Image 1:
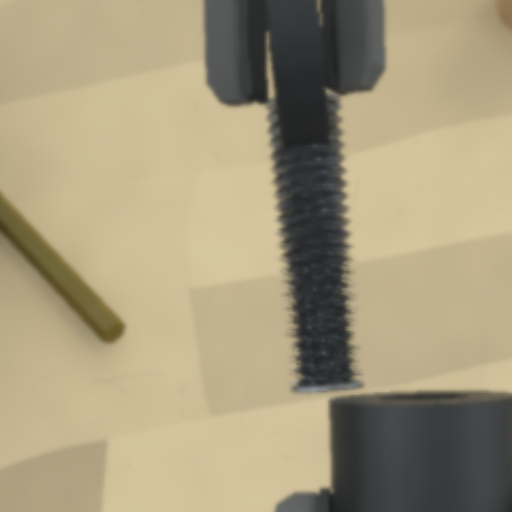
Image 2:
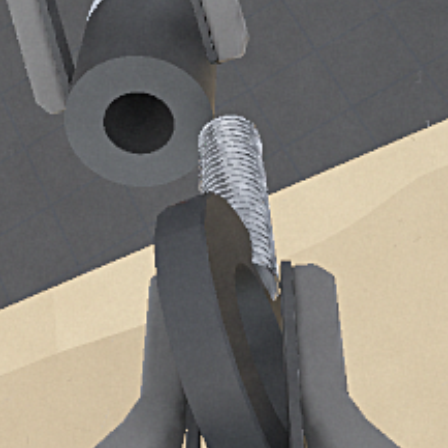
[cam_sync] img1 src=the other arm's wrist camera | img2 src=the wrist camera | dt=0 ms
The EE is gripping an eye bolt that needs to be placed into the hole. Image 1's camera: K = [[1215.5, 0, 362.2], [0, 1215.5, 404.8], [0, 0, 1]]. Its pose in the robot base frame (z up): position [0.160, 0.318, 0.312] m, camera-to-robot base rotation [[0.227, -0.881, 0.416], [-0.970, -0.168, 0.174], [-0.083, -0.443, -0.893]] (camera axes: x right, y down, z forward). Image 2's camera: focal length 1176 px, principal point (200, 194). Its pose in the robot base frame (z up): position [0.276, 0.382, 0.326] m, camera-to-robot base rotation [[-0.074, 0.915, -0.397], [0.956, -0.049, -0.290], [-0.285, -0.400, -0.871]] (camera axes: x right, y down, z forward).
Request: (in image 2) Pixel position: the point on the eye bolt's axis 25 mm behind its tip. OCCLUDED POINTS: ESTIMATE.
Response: (239, 263)

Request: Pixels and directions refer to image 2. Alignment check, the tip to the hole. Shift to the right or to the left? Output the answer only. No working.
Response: Left

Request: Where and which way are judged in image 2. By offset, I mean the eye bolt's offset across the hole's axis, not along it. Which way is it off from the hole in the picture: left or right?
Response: Right

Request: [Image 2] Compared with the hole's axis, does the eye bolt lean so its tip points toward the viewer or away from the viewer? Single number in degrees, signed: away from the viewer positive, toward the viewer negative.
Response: 1

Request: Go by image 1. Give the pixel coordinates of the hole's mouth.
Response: (423, 396)

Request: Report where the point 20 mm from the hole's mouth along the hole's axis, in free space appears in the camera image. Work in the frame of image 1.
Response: (418, 189)

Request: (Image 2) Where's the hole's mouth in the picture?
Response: (138, 123)

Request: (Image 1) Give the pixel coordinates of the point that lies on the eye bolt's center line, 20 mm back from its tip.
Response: (310, 194)

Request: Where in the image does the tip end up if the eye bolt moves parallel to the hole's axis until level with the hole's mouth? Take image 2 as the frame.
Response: (229, 139)

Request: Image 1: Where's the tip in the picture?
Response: (327, 390)

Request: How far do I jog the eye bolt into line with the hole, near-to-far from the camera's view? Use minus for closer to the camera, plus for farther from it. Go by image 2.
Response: -1 mm

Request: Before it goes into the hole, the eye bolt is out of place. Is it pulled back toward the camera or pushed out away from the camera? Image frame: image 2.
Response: Pushed out

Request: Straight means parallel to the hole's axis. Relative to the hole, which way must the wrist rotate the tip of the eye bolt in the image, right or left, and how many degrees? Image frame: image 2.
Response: Right, 3 degrees

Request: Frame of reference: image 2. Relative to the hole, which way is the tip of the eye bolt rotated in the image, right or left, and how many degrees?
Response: Left, 3 degrees

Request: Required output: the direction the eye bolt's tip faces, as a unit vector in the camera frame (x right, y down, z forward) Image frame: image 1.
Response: [0.08, 0.99, 0.06]

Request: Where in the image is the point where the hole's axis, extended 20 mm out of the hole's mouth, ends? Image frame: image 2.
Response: (124, 216)

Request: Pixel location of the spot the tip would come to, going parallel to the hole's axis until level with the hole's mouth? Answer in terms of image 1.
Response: (327, 395)

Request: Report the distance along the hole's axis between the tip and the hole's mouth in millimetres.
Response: 1 mm

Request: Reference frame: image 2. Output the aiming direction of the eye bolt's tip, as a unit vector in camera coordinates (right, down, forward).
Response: [-0.02, -0.55, 0.83]

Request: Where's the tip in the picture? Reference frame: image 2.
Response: (229, 141)

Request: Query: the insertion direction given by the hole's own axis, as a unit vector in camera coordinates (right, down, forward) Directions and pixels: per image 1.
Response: [0.03, 1.00, 0.08]

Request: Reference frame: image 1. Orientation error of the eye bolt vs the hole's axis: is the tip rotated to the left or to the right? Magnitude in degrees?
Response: 3° right

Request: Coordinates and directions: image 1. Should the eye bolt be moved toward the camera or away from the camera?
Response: toward the camera
